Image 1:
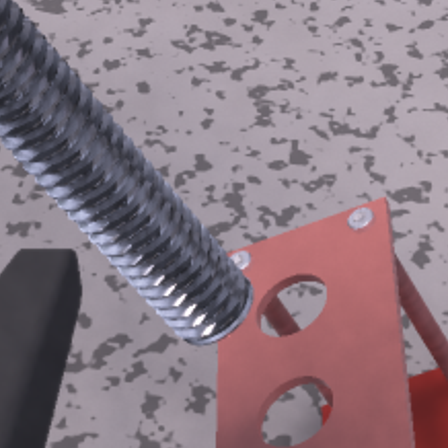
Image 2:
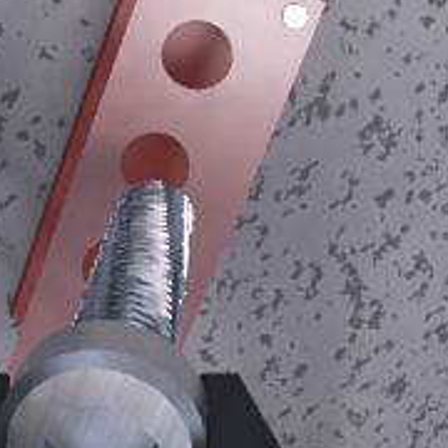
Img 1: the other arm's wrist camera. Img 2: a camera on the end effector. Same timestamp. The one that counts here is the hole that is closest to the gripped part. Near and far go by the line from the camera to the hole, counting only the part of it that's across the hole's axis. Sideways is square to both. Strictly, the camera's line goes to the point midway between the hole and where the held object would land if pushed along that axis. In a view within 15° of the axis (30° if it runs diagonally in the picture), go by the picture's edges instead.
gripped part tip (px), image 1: (217, 311)
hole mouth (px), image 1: (294, 411)
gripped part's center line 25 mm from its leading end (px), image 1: (138, 222)
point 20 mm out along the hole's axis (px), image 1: (247, 349)
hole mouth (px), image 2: (154, 165)
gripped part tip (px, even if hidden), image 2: (153, 215)
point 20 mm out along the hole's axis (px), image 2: (154, 189)
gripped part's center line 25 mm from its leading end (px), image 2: (144, 254)
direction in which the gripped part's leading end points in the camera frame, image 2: [0.11, -0.42, 0.90]
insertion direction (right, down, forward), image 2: [0.05, -0.44, 0.90]
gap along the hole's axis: 32.9 mm
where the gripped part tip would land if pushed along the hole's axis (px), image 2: (154, 172)
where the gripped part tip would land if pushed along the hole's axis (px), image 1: (297, 416)
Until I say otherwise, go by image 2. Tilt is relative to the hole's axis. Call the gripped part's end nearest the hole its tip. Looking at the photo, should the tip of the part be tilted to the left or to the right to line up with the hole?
To the left.
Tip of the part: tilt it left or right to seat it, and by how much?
Left by 3°
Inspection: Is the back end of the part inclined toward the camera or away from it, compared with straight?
The back end is inclined 2° toward the camera.
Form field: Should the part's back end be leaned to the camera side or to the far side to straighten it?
The back end should be leaned 2° to the far side.
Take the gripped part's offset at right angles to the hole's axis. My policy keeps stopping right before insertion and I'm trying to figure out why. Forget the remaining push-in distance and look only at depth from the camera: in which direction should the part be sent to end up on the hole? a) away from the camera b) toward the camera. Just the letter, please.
b
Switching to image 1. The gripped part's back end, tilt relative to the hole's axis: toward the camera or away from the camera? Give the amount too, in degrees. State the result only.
2 degrees away
